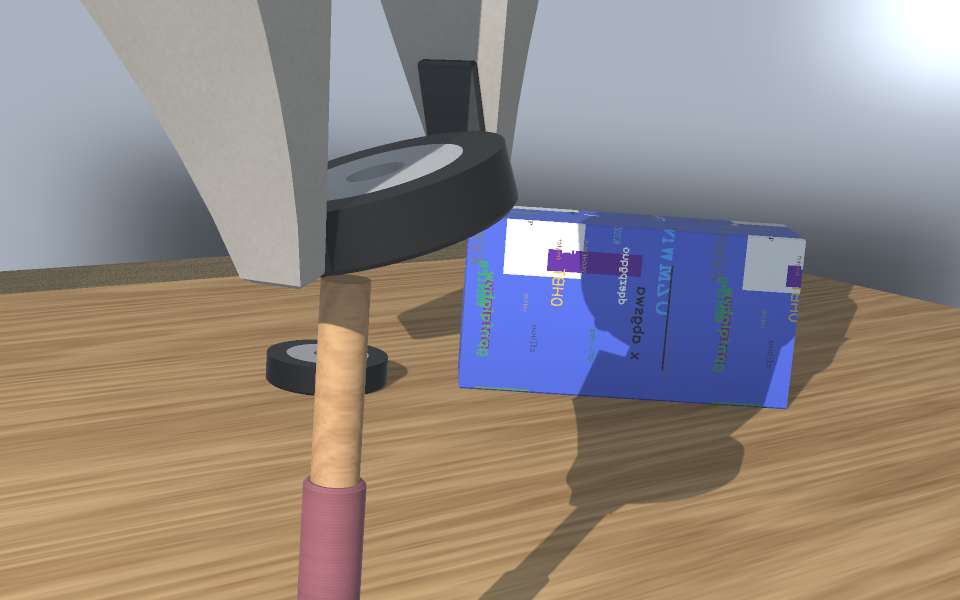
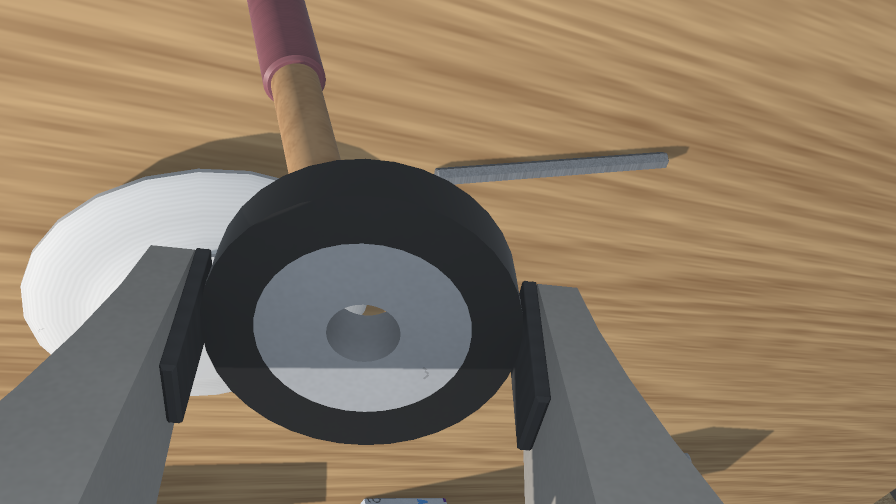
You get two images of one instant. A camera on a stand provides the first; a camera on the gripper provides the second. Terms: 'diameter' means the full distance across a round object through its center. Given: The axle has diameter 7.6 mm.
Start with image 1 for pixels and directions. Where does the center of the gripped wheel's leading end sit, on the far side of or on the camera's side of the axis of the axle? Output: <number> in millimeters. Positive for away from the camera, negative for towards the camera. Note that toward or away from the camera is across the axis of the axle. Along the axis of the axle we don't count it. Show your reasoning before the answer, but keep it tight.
Image 1: leading end at [391, 231], axle at [346, 279]
Image 2: leading end at [367, 288], axle at [328, 224]
Let g be the gap along the axis, d the offset away from image 1's camera, and s the offset to the right in image 1
s ≈ 6.4 mm
In image 1 it looks 7.5 mm out along the axis: 0.98 g + 0.19 d = 7.5
In image 2 it looks 3.0 mm across the axis (right is positive): 0.91 d + 0.42 s = 3.0
Solving: g = 7.6 mm, d = 0.3 mm
Answer: 0.3

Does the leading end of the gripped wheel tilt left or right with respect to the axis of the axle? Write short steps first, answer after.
Leading end at [391, 231]
10 mm back along its center line: [374, 167]
If it were straight, that would be at [395, 164]
The difference has a component of 21.4 px left
At about 6.8 px/mm, that's 21.4 / 6.8 = 3.1 mm
Its back end leans asin(3.1 / 10) = 18° that way, so its leading end points right
Answer: Right

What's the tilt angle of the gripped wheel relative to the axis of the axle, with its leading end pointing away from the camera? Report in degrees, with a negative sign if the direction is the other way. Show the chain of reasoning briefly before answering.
If it were straight, the gripped wheel would be seen about 81° from end-on
It's seen about 76° from end-on
Its back end leans 81 - 76 = 5° towards the camera, so its leading end points away from the camera
Answer: 5
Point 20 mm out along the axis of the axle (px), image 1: [353, 145]
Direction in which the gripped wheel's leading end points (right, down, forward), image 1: [0.24, 0.93, 0.29]
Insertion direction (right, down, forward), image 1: [-0.07, 0.98, 0.20]
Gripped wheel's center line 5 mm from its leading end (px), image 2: [365, 312]
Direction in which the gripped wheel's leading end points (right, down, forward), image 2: [-0.03, -0.57, 0.82]
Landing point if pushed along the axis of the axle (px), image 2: [356, 247]
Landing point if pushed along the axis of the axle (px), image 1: [388, 281]

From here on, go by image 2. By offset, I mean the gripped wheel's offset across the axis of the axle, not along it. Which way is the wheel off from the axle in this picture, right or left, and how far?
Right, 2.9 mm
